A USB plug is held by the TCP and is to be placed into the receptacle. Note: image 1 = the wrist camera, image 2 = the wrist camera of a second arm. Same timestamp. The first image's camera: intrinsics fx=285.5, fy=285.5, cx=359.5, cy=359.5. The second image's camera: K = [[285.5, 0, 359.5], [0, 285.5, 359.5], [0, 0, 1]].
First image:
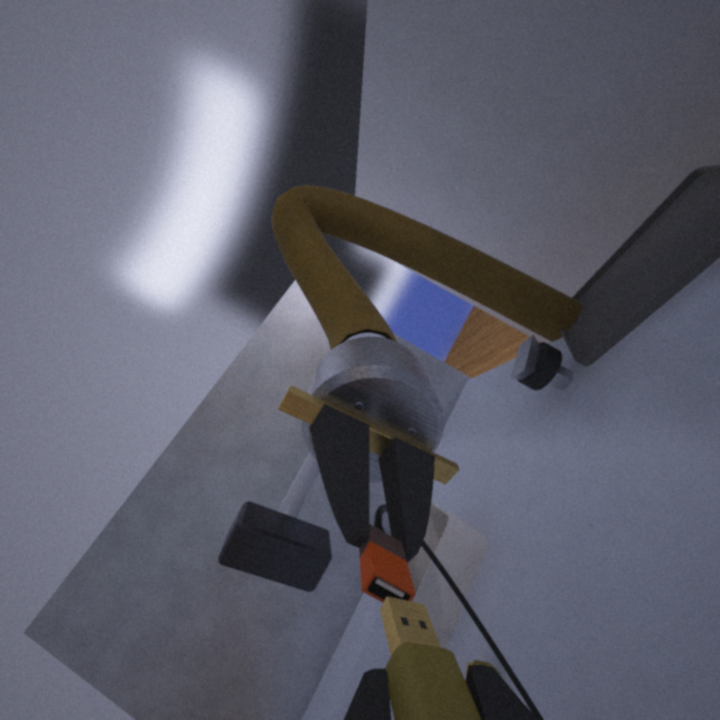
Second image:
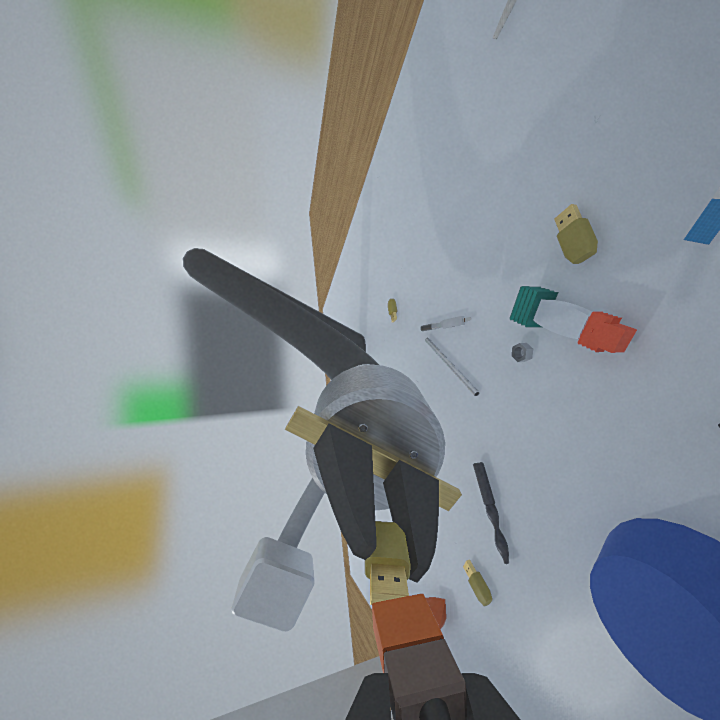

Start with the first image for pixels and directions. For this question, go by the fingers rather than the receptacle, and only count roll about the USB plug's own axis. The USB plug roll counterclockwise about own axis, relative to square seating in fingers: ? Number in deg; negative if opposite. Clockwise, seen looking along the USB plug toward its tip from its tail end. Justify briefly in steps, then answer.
Across its tip, its midline runs from (382, 602) to (421, 610)
Square in the fingers, that would run from (380, 611) to (423, 602)
So it's rolled about 27° clockwise
Final answer: -27

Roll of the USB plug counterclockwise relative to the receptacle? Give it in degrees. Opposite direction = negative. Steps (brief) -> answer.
Across its tip, its midline runs from (382, 602) to (421, 610)
Matched to the receptacle, that would run from (384, 600) to (420, 612)
So it's rolled about 7° counterclockwise
Final answer: 7

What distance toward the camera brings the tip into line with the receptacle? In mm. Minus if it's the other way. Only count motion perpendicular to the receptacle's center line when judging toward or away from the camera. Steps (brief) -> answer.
The first image: tip at (402, 606), receptacle at (388, 592)
The second image: tip at (389, 600), receptacle at (398, 610)
Let g be the gap along the axis, d the offset away from the first image's camera, and s the offset to the right in the first image
s ≈ 3.1 mm
In the first image it looks 3.3 mm out along the axis: 0.67 g + 0.74 d - 0.02 s = 3.3
In the second image it looks -1.7 mm across the axis (right is positive): 0.84 d + 0.54 s = -1.7
Solving: g = 9.5 mm, d = -4.0 mm
Final answer: -4.0

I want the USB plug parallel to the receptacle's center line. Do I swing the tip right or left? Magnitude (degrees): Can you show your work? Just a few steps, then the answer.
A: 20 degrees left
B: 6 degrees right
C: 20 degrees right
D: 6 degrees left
Tip at (402, 606)
20 mm back along its center line: (434, 710)
If it were straight, that would be at (422, 698)
The difference has a component of 10.5 px right
At about 5.06 px/mm, that's 10.5 / 5.06 = 2.1 mm
Its tail end leans asin(2.1 / 20) = 6° that way, so its tip points left
Final answer: B

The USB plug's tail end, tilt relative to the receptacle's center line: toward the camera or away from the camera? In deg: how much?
11 degrees away

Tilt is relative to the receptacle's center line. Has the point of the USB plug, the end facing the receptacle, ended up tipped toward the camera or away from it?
Toward the camera

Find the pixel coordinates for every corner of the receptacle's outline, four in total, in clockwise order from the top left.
(375, 575), (411, 595), (402, 610), (366, 590)

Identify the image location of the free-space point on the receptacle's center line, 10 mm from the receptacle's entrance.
(394, 625)

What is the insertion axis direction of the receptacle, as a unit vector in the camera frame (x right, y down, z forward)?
[-0.04, -0.04, 1.00]

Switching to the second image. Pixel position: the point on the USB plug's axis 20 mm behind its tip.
(386, 553)

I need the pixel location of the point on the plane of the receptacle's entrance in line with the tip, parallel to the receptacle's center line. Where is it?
(398, 628)

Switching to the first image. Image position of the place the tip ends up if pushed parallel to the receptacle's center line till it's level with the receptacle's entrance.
(396, 578)

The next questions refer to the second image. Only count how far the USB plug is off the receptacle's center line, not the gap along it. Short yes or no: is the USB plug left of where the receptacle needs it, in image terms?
Yes

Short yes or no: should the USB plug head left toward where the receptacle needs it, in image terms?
No
